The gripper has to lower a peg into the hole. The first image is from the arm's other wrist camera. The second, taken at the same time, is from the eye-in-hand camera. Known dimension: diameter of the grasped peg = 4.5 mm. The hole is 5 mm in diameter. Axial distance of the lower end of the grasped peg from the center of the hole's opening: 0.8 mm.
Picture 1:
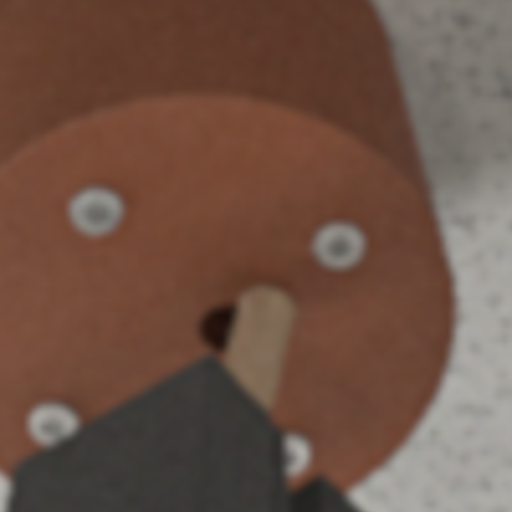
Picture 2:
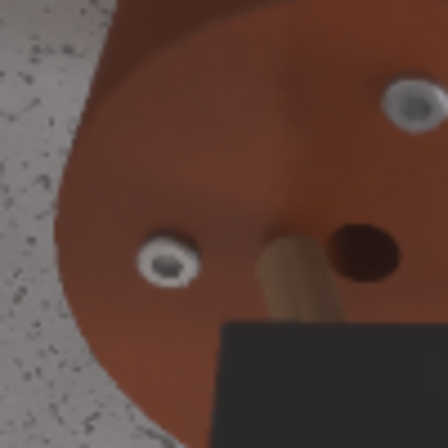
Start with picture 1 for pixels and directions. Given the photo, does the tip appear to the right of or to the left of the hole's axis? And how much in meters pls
Right, 0.0038 m

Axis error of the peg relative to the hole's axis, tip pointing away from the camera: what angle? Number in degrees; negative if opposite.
-13

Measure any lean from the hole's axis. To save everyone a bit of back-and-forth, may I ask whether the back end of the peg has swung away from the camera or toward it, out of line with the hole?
Away

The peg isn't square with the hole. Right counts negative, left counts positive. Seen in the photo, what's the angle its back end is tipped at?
16°

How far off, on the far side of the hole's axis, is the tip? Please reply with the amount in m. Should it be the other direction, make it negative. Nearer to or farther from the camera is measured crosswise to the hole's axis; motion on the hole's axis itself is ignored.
-0.0026

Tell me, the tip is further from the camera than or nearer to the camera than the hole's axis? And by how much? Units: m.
Nearer, 0.0026 m

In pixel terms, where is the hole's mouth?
(226, 328)

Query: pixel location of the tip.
(268, 304)

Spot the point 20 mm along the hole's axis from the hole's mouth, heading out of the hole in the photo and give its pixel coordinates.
(240, 486)

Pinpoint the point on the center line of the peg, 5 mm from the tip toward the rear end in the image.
(257, 349)

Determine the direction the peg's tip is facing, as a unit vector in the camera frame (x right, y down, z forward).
[0.21, -0.57, 0.79]

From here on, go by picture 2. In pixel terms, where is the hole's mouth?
(362, 253)

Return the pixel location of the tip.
(290, 260)

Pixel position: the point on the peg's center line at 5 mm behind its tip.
(307, 312)

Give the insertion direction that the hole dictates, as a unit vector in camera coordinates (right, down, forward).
[0.10, -0.48, 0.87]

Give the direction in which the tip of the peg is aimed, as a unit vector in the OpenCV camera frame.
[-0.26, -0.44, 0.86]

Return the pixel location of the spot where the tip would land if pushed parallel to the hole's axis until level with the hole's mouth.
(292, 251)

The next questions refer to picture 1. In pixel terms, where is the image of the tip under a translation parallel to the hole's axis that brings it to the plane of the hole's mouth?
(268, 298)
